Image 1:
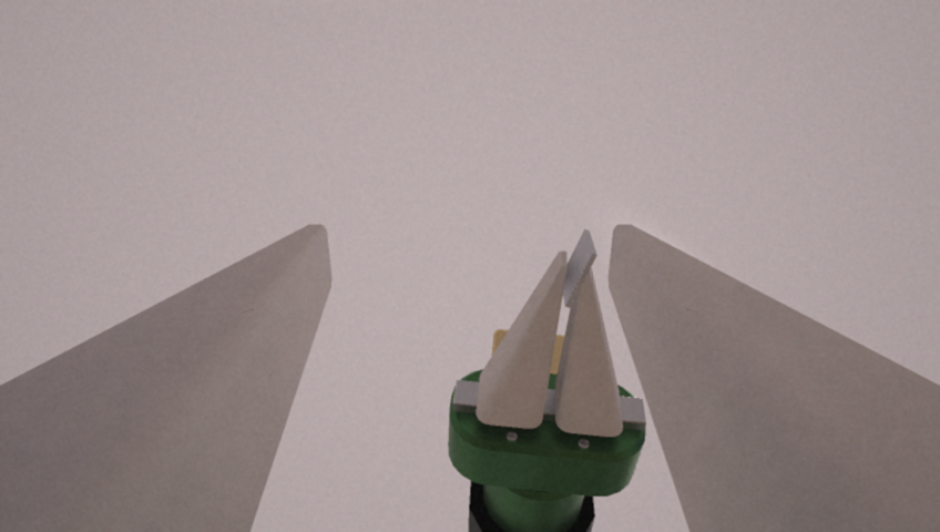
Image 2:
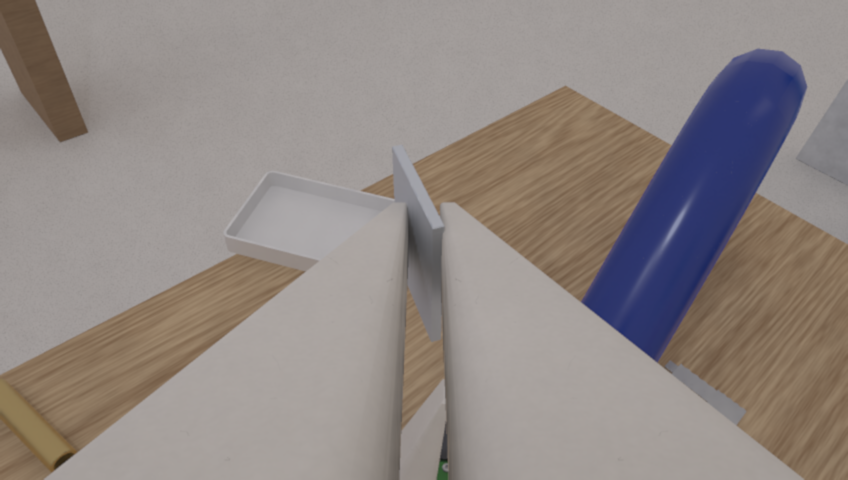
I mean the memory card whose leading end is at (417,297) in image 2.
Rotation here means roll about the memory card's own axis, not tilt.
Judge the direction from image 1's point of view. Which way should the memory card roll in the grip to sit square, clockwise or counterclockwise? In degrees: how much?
counterclockwise, 18.4°
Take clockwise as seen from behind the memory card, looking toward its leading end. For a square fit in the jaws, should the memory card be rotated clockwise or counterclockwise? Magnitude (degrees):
clockwise, 18.4°
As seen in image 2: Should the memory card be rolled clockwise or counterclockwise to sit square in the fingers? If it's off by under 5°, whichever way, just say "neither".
clockwise
